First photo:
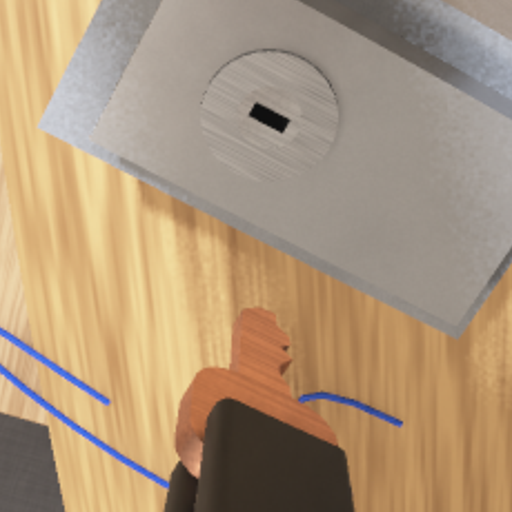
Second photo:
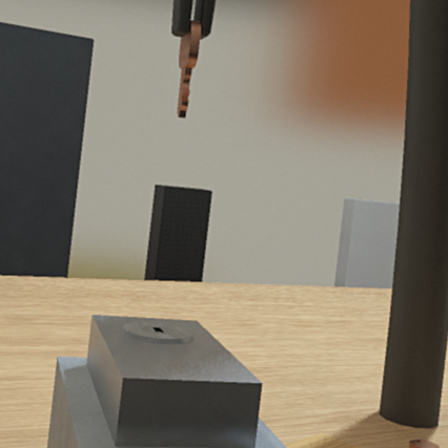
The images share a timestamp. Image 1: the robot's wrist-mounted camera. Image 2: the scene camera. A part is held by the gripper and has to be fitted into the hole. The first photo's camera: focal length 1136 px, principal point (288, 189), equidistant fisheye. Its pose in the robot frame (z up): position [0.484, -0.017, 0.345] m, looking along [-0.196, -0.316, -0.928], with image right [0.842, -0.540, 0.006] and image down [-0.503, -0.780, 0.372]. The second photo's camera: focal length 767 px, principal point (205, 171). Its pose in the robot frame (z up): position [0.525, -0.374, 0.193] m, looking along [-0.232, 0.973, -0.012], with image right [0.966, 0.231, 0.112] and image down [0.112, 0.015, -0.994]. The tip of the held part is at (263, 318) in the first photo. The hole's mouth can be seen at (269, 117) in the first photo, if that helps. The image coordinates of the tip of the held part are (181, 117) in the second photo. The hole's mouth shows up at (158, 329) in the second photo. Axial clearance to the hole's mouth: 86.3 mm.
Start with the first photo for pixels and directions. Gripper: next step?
It's lined up and straight, so push it straight in.
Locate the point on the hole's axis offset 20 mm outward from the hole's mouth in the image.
(268, 150)
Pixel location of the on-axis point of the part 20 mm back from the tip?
(260, 397)
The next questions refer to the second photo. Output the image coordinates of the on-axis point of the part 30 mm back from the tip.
(189, 43)
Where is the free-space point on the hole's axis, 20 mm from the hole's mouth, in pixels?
(163, 280)
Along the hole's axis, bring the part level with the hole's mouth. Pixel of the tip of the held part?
(157, 329)
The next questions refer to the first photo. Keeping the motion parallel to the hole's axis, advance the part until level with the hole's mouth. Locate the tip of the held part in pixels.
(269, 118)
